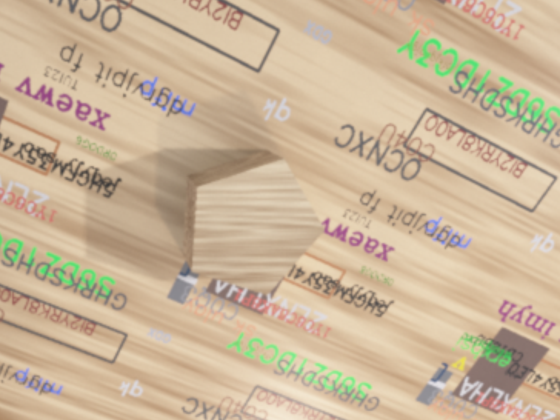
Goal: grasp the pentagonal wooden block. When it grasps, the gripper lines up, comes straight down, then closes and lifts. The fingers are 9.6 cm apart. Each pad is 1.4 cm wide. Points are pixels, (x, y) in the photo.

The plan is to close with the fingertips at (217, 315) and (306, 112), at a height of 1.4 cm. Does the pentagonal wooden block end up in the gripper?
Yes
